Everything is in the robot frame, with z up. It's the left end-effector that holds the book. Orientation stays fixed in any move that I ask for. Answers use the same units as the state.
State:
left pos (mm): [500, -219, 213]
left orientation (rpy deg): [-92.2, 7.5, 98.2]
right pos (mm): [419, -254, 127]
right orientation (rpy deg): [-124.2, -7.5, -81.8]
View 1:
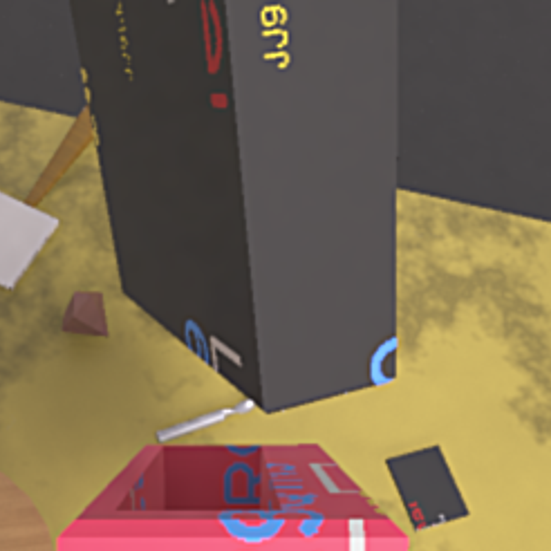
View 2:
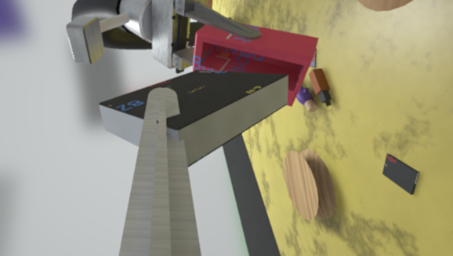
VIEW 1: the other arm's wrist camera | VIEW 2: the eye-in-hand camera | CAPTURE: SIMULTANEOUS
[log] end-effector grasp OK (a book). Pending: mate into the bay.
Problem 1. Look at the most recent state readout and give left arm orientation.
[-92.2, 7.5, 98.2]
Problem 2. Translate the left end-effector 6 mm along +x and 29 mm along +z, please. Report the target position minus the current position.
[6, 0, 29]
